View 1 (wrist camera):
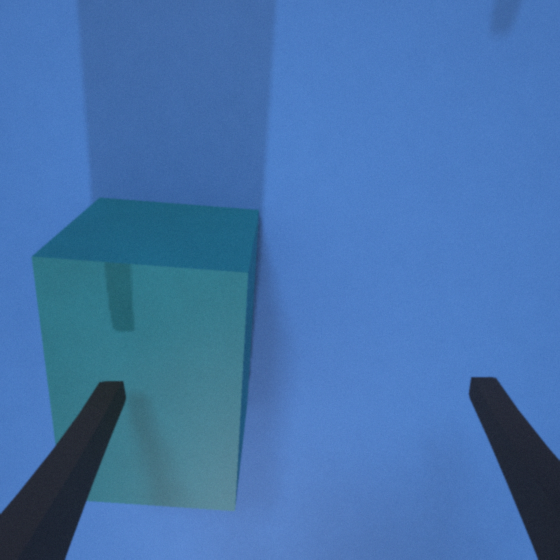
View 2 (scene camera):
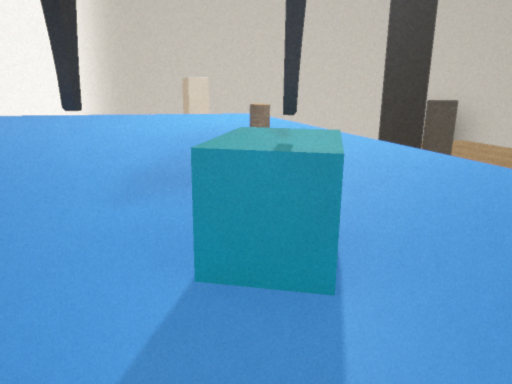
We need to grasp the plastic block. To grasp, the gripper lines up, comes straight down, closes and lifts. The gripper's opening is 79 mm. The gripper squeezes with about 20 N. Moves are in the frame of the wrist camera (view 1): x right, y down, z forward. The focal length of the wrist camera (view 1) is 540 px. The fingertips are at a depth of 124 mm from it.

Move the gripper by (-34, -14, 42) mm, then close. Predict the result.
It's held firmly, and lifts cleanly.

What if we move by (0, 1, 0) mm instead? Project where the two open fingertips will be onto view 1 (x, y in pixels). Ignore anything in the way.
(124, 391) and (469, 387)
